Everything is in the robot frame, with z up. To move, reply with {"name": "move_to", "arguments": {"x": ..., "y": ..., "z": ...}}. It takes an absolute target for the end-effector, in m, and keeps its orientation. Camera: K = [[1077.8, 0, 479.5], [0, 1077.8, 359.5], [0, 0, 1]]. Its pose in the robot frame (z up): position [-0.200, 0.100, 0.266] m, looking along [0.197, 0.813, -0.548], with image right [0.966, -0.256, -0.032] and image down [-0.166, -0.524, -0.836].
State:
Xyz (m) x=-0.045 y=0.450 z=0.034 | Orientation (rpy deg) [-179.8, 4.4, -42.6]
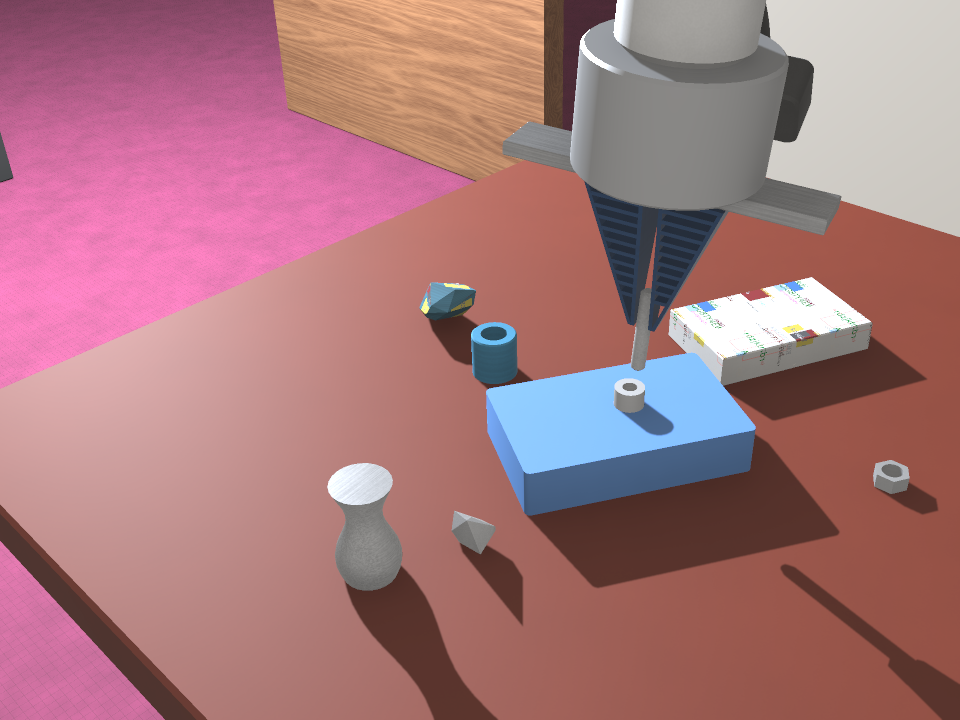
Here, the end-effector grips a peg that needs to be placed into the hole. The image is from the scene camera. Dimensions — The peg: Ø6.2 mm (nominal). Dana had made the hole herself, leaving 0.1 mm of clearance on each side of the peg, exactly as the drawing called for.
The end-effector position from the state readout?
x=-0.045 y=0.450 z=0.034
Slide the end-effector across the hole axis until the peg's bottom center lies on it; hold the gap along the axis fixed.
{"name": "move_to", "arguments": {"x": -0.047, "y": 0.452, "z": 0.034}}
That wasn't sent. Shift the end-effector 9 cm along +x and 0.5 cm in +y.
{"name": "move_to", "arguments": {"x": 0.045, "y": 0.455, "z": 0.034}}
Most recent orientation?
[-179.8, 4.4, -42.6]
